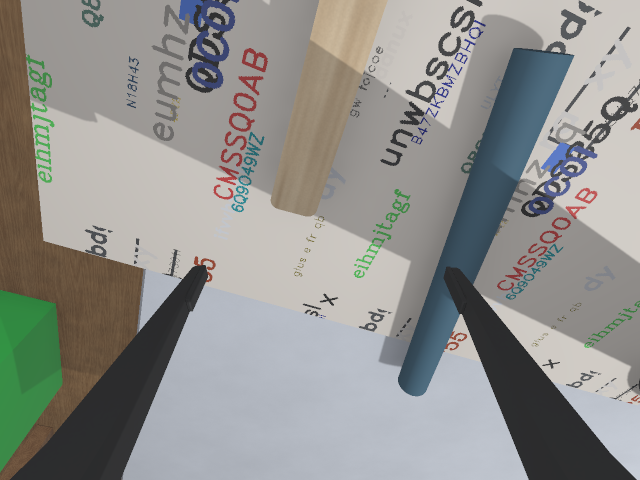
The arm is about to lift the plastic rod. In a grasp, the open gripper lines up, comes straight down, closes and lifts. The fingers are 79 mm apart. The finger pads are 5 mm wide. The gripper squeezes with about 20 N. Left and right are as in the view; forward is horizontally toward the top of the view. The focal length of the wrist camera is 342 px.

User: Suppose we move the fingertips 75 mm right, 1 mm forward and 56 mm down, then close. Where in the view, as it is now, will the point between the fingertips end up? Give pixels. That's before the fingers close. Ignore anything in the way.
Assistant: [487, 194]

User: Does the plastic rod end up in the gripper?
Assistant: Yes.

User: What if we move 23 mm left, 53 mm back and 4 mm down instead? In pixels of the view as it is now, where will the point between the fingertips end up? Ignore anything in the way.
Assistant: [271, 360]

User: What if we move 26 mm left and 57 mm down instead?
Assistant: [271, 194]
